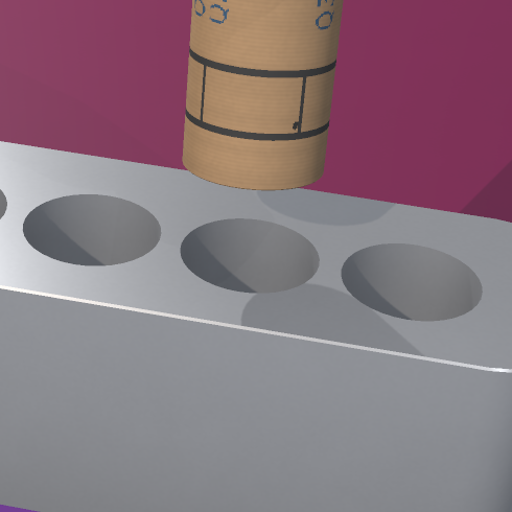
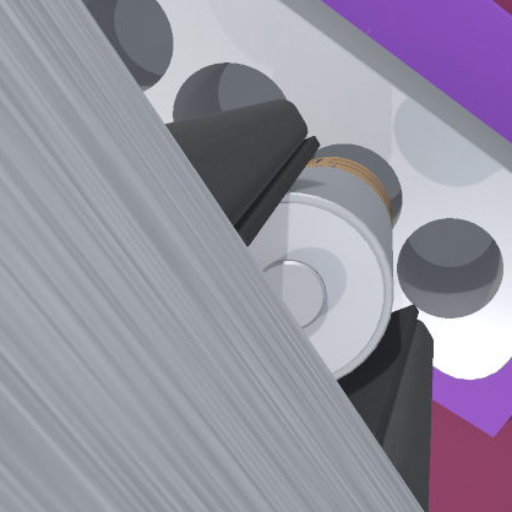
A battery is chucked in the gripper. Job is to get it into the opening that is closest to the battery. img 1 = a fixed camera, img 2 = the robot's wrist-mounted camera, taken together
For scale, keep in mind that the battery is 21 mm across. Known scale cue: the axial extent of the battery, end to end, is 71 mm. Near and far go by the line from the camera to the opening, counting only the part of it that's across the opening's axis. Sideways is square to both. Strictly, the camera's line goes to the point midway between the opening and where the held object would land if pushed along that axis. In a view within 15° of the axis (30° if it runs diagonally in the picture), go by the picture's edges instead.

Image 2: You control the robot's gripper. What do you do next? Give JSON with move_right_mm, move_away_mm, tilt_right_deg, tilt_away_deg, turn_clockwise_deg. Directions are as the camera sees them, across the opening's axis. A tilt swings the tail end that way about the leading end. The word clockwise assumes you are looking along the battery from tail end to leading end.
{"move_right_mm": 0.9, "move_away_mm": 0.2, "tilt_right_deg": 0, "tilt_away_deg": 9, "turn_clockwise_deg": 0}
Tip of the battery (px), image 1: (252, 167)
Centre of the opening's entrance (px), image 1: (249, 254)
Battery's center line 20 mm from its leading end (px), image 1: (264, 32)
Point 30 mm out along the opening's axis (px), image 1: (269, 73)
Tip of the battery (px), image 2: (332, 215)
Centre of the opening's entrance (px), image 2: (346, 198)
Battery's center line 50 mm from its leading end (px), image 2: (307, 261)
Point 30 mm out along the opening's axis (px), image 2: (326, 242)
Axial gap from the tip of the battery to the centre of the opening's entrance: 15.0 mm
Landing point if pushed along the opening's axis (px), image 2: (342, 195)
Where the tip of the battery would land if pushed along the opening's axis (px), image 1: (243, 253)
